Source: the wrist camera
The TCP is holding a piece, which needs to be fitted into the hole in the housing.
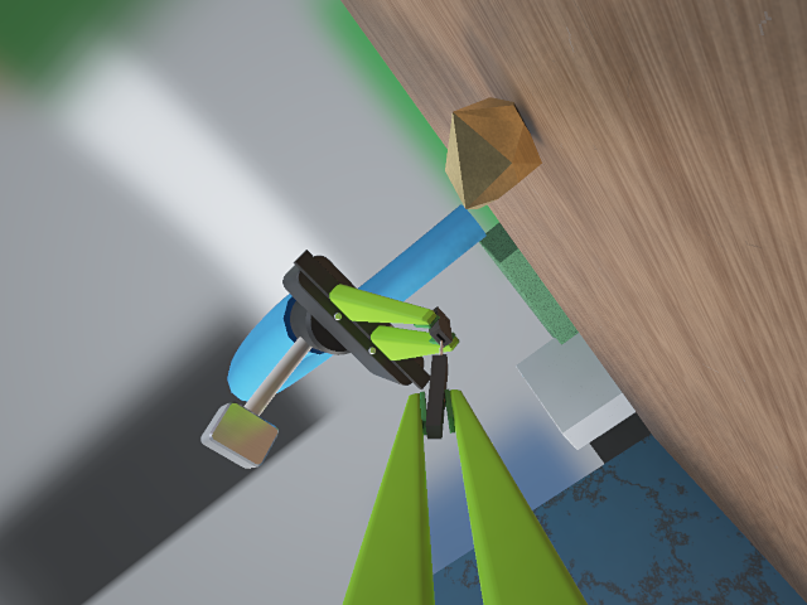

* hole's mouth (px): [441, 338]
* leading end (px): [441, 345]
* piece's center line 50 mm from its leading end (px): [435, 413]
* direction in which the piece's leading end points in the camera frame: [0.15, -0.40, 0.90]
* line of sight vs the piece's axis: 29°
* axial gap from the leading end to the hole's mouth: 4.2 mm
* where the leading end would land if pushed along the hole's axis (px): [441, 340]
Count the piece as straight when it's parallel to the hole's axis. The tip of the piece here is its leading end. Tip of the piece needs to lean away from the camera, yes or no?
No
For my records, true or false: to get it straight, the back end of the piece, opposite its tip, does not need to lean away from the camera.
False
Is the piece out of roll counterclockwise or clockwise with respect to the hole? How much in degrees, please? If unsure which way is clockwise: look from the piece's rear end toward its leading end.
Can't tell exactly from this view: probably between 41° clockwise and 10° clockwise. I'd look again from closer, or from another side.
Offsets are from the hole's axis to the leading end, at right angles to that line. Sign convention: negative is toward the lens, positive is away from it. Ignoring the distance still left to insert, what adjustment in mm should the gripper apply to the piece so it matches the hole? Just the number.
-1.4
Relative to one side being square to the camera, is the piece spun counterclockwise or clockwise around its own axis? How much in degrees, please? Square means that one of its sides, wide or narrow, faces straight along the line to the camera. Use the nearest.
Hard to tell from this view: somewhere between 2° clockwise and 29° counterclockwise. I'd look again from closer, or from another side.
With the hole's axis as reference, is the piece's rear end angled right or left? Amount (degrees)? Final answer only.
left, 5°
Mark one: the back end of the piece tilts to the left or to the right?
left
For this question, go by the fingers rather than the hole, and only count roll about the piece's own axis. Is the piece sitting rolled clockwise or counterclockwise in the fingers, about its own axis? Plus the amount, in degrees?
Hard to tell from this view: probably between 26° clockwise and 5° counterclockwise. A closer look or another angle would help.
